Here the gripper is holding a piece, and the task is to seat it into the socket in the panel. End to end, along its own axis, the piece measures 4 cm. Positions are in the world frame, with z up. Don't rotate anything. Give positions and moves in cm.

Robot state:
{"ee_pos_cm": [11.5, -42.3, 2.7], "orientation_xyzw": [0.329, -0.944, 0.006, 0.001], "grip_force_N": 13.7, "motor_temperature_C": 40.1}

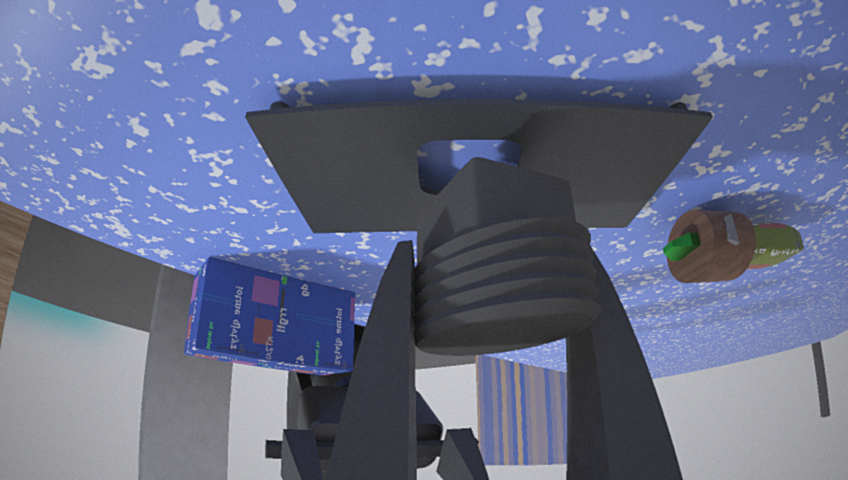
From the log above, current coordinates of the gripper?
[11.5, -42.3, 2.7]
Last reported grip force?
13.7 N
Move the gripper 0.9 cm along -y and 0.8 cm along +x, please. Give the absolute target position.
[12.3, -43.2, 2.7]
